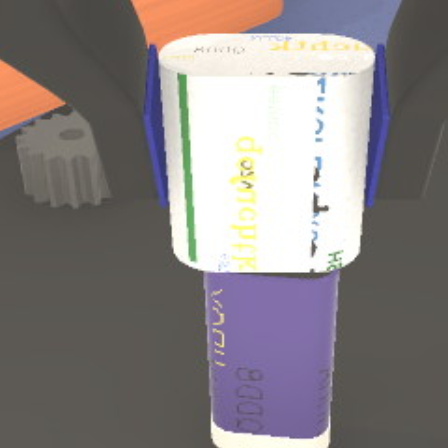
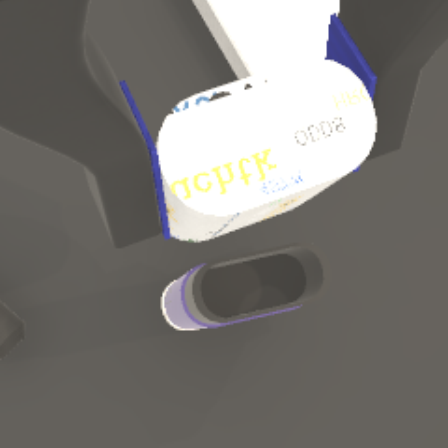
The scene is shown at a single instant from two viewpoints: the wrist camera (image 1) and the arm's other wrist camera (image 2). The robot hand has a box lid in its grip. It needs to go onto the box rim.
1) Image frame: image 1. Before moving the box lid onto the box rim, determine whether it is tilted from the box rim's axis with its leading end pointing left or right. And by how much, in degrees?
0°
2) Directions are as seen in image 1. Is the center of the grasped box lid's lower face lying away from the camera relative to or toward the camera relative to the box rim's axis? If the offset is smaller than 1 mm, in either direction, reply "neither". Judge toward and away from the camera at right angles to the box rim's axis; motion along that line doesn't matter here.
toward
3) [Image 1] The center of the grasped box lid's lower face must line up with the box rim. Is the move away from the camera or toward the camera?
away
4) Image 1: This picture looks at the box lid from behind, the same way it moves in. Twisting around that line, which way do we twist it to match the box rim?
Clockwise.
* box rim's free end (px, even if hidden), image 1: (271, 199)
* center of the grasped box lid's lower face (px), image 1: (266, 244)
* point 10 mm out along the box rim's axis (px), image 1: (271, 144)
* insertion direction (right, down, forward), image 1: [0.00, 0.80, 0.60]
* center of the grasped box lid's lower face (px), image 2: (232, 179)
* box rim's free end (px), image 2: (262, 282)
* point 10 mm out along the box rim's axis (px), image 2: (275, 277)
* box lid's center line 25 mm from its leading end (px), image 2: (263, 143)
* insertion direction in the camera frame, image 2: [-0.17, 0.04, 0.98]
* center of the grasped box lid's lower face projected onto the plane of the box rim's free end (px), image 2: (230, 181)
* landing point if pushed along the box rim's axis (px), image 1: (266, 254)
